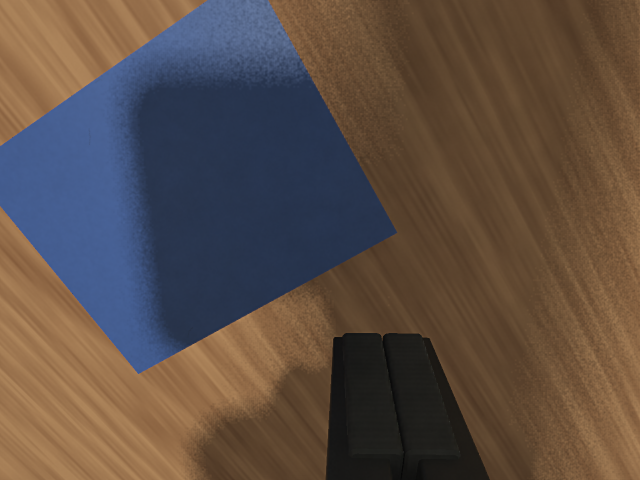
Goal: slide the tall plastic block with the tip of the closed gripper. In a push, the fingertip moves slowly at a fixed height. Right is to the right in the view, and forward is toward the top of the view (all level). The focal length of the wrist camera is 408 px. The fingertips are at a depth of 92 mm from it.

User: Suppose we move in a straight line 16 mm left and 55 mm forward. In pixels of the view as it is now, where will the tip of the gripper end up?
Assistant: (304, 103)

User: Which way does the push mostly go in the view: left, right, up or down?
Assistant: up

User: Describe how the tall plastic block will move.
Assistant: It slides, and turns counterclockwise by about 50° (seen from above).

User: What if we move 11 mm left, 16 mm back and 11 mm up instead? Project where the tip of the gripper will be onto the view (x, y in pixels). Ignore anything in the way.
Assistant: (329, 458)

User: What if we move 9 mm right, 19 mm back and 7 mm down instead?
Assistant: (409, 408)

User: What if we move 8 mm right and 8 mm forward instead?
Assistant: (418, 329)

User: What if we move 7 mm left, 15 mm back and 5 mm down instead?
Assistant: (346, 403)

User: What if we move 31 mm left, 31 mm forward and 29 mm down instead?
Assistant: (255, 199)
